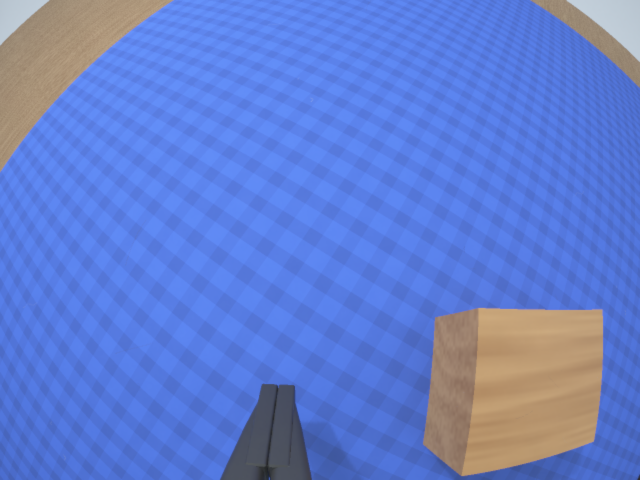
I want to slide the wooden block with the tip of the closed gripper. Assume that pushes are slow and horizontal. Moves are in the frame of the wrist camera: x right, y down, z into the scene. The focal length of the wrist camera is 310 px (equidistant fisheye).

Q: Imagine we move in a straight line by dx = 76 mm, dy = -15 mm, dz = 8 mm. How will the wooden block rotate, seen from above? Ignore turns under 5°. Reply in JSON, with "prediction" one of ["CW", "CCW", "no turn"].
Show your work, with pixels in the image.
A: The push goes from [278, 393] to [483, 337].
In the image, it goes mostly right.
The center of mass is at [519, 383].
The push's line passes above the center of mass.
Pushing right, above the center of mass, turns it clockwise.
Answer: {"prediction": "CW"}

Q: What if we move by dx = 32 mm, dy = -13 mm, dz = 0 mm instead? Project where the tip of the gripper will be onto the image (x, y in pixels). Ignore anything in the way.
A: [376, 358]
